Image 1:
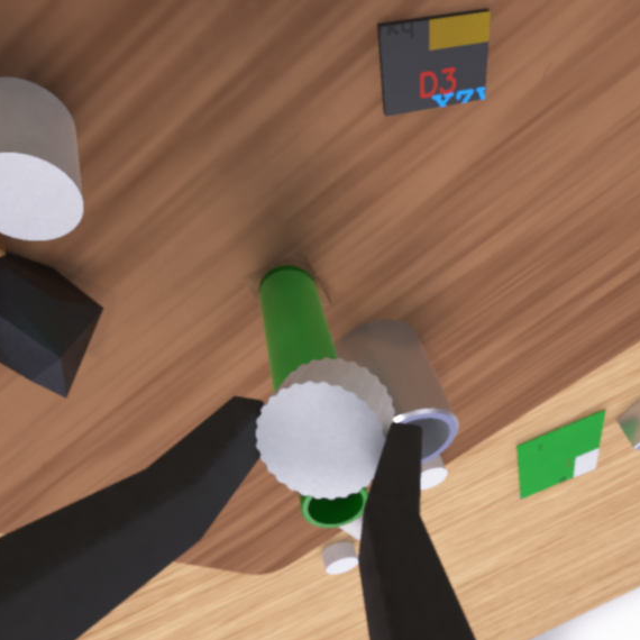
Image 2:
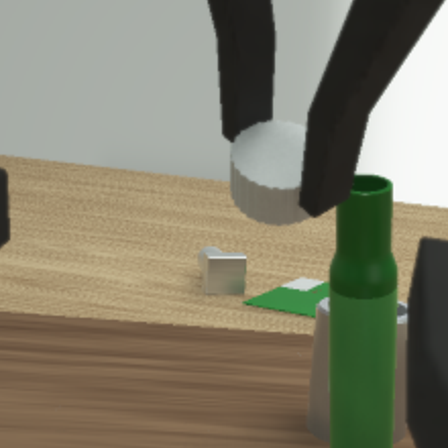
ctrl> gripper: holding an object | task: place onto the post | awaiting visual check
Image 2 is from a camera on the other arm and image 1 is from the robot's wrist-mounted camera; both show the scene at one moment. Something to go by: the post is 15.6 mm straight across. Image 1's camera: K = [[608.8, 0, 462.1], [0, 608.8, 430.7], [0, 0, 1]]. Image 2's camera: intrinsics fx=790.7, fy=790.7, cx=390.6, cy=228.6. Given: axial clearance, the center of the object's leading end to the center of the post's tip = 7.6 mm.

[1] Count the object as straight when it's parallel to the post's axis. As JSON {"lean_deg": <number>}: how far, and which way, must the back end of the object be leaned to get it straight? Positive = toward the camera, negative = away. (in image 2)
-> {"lean_deg": -25}
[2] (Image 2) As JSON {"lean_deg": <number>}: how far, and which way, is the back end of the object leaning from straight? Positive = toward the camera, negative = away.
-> {"lean_deg": 25}
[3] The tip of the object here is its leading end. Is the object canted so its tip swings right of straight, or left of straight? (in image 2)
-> Left
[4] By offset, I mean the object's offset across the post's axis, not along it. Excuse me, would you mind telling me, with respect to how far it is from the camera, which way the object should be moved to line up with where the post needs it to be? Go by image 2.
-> Farther from the camera
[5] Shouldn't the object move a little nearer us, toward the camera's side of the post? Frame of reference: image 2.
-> No
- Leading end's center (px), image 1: (336, 414)
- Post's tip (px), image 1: (336, 505)
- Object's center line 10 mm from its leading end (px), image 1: (323, 437)
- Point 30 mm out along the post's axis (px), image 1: (360, 615)
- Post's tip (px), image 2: (364, 183)
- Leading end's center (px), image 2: (278, 190)
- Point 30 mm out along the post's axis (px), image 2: (366, 73)
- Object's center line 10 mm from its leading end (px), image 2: (280, 160)
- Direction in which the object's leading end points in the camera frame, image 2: [-0.15, 0.65, 0.74]
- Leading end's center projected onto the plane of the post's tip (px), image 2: (279, 220)
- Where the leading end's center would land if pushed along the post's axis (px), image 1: (329, 390)
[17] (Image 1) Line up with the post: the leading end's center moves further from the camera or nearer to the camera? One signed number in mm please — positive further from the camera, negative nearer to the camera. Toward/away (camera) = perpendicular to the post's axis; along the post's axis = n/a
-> 32.3
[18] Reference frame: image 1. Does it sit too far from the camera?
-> No.
